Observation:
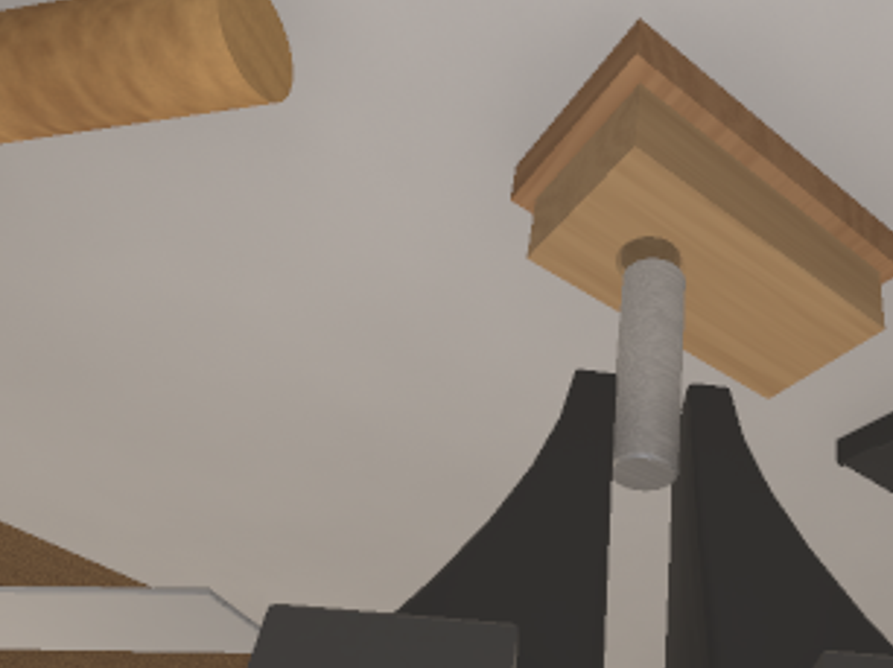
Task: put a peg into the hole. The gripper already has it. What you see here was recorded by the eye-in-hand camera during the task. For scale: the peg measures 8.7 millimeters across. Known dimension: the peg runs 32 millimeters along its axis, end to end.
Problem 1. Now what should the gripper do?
Shift the peg 0.001 m to the left and 0.009 m away from the viewer. Then slide it straight in.

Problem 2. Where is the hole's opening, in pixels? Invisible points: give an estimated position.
(650, 263)

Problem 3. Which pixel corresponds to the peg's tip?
(654, 279)

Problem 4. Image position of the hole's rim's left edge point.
(620, 261)

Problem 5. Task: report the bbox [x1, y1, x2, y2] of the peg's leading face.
[626, 258, 682, 298]

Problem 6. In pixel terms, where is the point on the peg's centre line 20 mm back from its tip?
(647, 395)

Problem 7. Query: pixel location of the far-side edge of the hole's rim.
(649, 285)

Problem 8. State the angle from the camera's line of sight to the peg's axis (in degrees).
46.5

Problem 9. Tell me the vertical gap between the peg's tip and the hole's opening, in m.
0.012

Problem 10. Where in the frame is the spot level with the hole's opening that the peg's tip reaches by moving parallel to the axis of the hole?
(657, 217)
